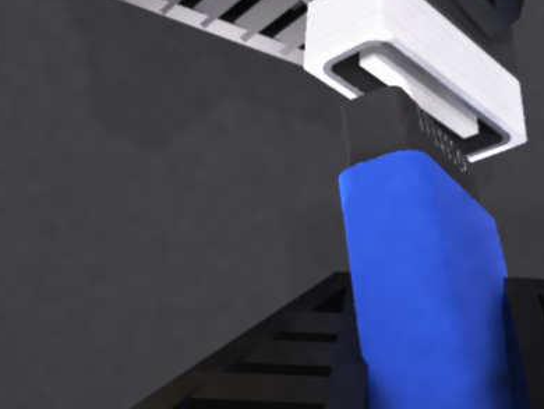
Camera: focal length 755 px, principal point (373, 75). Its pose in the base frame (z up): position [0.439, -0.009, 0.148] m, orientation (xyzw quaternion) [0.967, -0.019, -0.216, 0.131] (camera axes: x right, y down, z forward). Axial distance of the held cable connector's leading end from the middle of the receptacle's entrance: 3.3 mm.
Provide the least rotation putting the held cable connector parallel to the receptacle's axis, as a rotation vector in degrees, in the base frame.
[-7, -6, -3]
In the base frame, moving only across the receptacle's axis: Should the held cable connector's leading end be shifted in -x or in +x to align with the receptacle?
+x
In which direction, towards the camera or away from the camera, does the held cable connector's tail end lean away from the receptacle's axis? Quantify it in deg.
5° away
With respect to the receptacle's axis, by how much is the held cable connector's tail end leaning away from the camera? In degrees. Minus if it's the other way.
5
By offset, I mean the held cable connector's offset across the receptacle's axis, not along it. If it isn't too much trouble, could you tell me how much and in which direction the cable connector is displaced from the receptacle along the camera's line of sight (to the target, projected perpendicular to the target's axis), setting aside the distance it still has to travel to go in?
2 mm away from the camera
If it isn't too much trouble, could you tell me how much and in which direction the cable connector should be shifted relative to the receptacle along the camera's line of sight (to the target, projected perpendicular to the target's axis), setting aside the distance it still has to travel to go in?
2 mm toward the camera
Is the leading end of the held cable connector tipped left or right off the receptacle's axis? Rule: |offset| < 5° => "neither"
Left
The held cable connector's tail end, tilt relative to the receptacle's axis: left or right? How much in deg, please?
8° right
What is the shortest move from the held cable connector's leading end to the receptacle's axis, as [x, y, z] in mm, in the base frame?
[1.9, 1.3, 0.5]
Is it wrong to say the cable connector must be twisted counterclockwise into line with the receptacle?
No
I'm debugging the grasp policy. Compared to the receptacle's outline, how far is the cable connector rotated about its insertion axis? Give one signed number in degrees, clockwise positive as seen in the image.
15°
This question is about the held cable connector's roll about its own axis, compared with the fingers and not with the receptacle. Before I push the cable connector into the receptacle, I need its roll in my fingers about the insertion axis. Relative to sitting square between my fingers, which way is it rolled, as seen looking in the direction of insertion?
Counterclockwise
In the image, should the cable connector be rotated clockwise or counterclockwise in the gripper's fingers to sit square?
clockwise
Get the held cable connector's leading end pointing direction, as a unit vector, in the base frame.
[-0.36, 0.70, -0.61]
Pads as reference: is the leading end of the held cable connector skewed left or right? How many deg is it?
11° left
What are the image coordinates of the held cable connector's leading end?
(412, 136)
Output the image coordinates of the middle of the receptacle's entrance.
(423, 106)
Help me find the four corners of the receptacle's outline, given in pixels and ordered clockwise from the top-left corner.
(325, 67), (377, 41), (508, 139), (459, 157)
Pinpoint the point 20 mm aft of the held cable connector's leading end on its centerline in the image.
(442, 293)
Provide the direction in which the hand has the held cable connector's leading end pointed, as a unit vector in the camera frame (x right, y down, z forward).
[-0.14, -0.85, 0.51]
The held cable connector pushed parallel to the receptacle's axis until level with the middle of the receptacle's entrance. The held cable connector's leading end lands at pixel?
(411, 114)
